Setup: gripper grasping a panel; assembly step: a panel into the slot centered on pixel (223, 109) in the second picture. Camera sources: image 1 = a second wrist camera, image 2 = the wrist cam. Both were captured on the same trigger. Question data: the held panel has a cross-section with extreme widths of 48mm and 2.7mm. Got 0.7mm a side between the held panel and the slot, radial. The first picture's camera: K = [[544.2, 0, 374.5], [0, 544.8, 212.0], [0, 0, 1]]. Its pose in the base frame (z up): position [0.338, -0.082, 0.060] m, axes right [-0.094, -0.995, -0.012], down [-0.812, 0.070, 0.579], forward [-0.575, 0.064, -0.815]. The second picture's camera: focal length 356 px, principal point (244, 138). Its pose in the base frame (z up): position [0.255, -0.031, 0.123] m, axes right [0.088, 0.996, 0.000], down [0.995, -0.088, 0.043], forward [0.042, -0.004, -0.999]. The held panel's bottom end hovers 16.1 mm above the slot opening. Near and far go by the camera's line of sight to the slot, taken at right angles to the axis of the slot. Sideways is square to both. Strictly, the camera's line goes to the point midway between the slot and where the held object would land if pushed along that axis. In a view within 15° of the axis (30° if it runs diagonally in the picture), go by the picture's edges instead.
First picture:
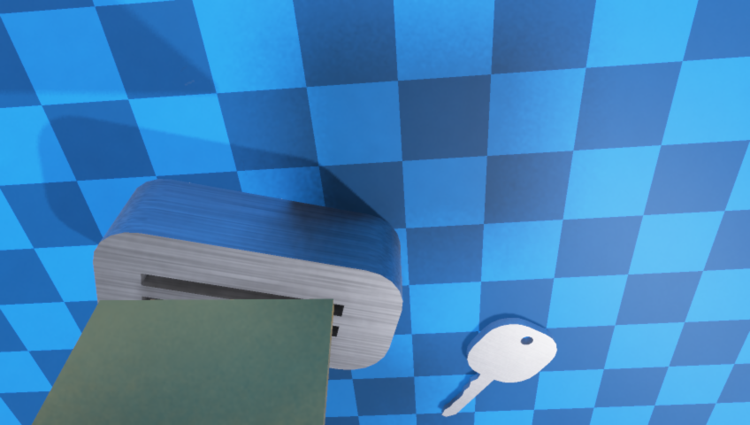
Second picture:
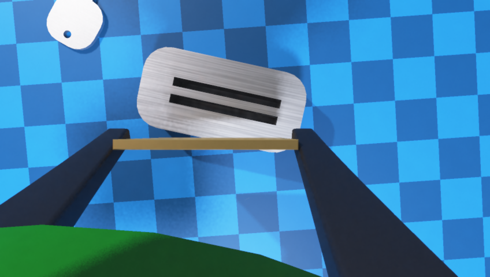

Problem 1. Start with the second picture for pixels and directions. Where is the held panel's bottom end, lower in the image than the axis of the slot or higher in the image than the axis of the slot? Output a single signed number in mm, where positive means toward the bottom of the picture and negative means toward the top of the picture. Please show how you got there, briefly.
Leading end at (221, 140), slot at (223, 109)
Gap along the axis ≈ 16.1 mm
Pushed straight in, it lands at (223, 139)
Its miss has a component of 29.6 px toward the bottom of the picture
Scale that way ≈ 2.22 px/mm
Offset = 29.6 / 2.22 = 13.3 mm
=> +13.3
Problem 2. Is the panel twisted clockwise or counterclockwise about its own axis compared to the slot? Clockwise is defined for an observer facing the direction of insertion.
counterclockwise
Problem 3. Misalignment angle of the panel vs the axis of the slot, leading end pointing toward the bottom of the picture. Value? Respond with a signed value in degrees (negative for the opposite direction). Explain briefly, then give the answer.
Leading end at (221, 140)
50 mm back along its center line: (206, 144)
If it were straight, that would be at (208, 150)
The difference has a component of 5.9 px toward the top of the picture
At about 3.75 px/mm, that's 5.9 / 3.75 = 1.6 mm
Its back end leans asin(1.6 / 50) = 2° that way, so its leading end points toward the bottom of the picture
=> +2
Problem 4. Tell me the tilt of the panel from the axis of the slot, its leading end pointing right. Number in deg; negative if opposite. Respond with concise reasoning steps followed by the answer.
Leading end at (221, 140)
50 mm back along its center line: (206, 144)
If it were straight, that would be at (208, 150)
The difference has a component of 2.4 px left
At about 3.76 px/mm, that's 2.4 / 3.76 = 0.6 mm
Its back end leans asin(0.6 / 50) = 1° that way, so its leading end points right
=> +1
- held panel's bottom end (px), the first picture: (217, 303)
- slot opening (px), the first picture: (244, 295)
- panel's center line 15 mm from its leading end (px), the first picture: (199, 363)
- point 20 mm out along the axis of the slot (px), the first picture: (224, 360)
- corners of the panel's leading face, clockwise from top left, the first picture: (100, 299), (333, 298), (334, 307), (104, 308)
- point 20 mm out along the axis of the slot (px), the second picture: (220, 107)
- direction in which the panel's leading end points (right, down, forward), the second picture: [0.01, -0.01, 1.00]
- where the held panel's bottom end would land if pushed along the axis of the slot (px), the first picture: (235, 253)
